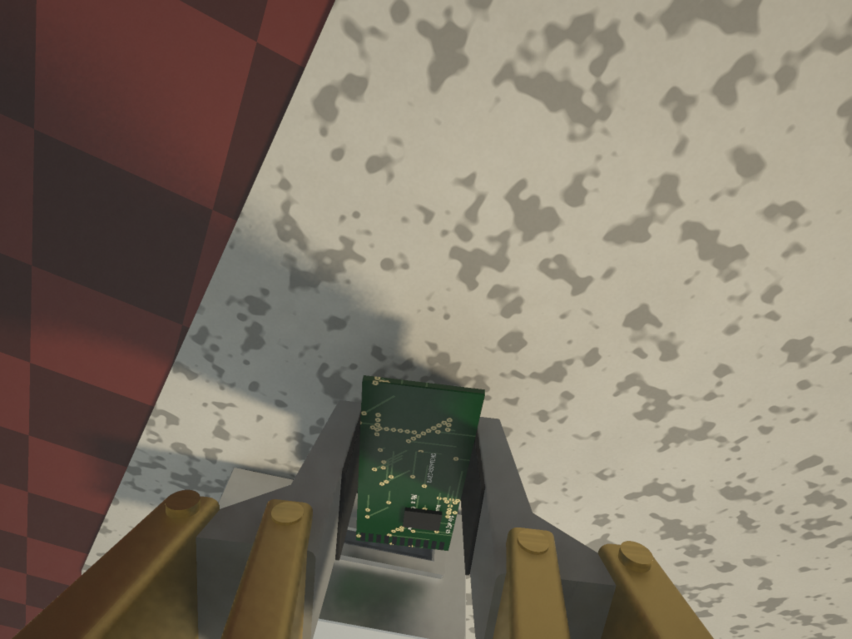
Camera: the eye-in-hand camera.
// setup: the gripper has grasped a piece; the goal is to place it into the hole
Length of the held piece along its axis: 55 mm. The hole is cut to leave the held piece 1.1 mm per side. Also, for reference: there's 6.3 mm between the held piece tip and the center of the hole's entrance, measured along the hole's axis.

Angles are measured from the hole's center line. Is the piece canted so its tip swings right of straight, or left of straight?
Right
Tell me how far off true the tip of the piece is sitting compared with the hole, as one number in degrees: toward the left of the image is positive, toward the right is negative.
-9°
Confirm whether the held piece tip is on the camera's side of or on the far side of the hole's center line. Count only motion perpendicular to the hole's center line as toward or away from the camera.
Camera's side
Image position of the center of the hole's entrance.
(386, 543)
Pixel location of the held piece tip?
(402, 543)
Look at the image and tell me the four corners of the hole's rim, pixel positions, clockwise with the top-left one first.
(340, 527), (433, 545), (432, 559), (337, 540)
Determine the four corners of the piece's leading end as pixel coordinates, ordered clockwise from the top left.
(357, 535), (448, 545), (448, 551), (355, 540)
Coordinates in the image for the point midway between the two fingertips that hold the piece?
(414, 447)
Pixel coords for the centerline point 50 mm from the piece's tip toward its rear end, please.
(421, 404)
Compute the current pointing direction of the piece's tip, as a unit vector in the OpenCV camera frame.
[-0.10, 0.81, 0.58]
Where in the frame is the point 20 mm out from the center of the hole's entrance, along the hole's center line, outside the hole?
(402, 502)
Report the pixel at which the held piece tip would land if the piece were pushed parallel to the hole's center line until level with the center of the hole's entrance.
(397, 555)
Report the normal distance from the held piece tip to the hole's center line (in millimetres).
4.2 mm
